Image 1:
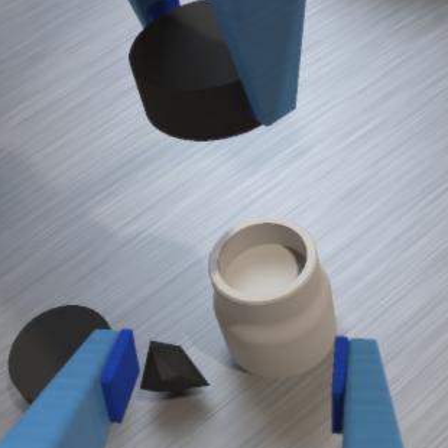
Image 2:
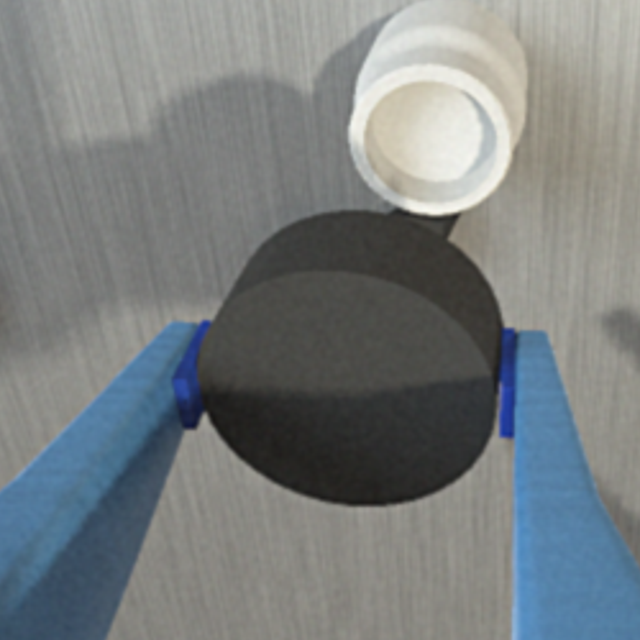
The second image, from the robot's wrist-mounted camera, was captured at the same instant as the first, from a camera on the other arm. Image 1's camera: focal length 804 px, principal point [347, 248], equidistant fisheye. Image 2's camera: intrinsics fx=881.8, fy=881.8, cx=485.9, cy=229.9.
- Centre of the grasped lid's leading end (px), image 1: [219, 89]
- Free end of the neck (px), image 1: [261, 257]
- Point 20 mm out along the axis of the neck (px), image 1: [253, 223]
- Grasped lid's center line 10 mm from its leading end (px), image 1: [213, 64]
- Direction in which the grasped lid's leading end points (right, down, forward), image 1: [0.08, 0.65, 0.76]
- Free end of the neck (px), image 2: [430, 144]
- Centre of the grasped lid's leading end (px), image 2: [369, 328]
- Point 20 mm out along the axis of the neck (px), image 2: [421, 179]
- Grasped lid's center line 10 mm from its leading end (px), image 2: [357, 362]
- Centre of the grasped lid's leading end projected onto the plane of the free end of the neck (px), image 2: [421, 139]
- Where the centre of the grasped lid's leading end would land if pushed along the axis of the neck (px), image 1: [260, 252]
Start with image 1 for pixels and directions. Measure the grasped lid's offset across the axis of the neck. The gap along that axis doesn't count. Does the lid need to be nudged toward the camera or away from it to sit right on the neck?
Toward it
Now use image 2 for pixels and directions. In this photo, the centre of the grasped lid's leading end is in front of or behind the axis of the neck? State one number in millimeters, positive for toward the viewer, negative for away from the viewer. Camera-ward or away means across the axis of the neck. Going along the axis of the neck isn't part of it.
0.6
